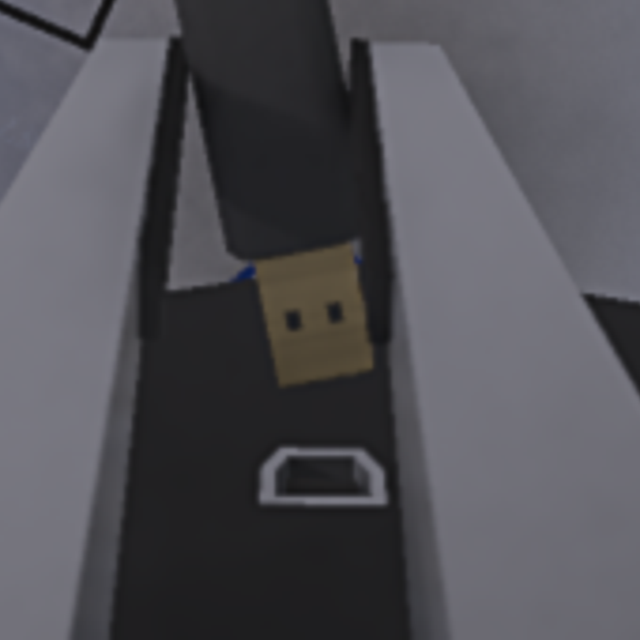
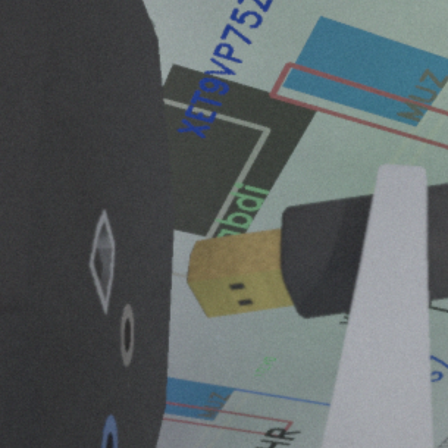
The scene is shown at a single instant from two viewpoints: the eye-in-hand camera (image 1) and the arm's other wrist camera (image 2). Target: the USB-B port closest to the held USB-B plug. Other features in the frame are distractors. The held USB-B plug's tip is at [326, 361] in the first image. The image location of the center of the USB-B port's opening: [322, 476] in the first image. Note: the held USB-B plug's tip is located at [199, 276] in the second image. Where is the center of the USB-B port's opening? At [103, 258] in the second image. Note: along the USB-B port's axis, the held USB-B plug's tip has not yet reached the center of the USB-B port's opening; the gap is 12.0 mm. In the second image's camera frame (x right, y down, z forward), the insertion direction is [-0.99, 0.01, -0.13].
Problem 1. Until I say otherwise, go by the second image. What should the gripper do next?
Tilt the held USB-B plug's tail end 7 degrees toward the bottom of the picture and 10 degrees to the far side, pivoting on its tip. Shift the held USB-B plug 2.7 mm toward the top of the picture and 1.9 mm to the far side. Then push it straight in.

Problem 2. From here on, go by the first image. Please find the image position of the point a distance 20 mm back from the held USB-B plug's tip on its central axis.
[281, 139]

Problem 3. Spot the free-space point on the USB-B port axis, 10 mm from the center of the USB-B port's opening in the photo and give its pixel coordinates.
[324, 367]

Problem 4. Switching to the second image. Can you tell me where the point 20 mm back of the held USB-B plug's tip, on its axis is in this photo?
[354, 254]

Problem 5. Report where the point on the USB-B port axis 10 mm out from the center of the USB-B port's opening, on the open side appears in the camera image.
[184, 256]

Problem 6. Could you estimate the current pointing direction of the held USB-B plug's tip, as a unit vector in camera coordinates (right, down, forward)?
[-0.99, 0.15, 0.03]

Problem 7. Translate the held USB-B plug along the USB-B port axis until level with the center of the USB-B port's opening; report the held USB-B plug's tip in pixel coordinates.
[99, 279]

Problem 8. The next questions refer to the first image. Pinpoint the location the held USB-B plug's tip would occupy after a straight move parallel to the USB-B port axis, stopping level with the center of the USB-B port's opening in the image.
[323, 494]
